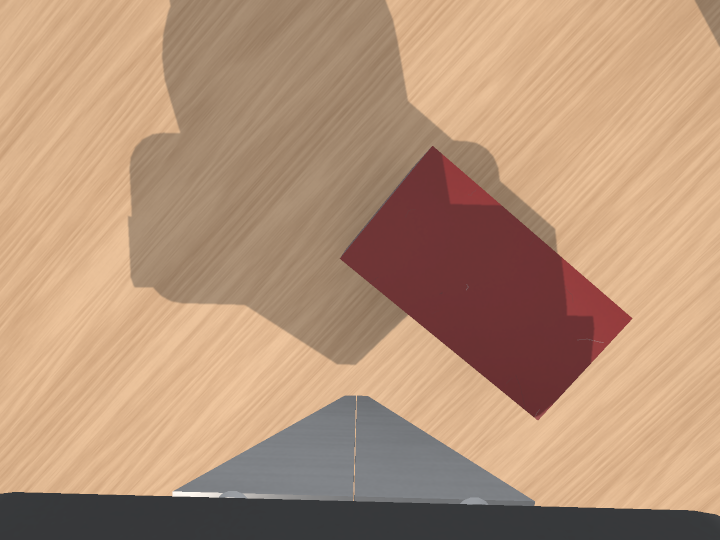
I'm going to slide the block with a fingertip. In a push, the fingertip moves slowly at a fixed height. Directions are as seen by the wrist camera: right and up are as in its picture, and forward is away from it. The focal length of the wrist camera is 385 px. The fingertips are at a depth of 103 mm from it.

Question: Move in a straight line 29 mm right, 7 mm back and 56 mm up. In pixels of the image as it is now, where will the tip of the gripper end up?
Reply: [472, 207]

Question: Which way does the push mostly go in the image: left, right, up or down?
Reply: up

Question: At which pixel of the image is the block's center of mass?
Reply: [468, 279]

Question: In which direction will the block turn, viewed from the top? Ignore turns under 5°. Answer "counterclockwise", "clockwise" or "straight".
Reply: clockwise

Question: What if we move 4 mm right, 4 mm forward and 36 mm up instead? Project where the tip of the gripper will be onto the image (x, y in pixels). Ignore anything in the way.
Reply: [369, 287]
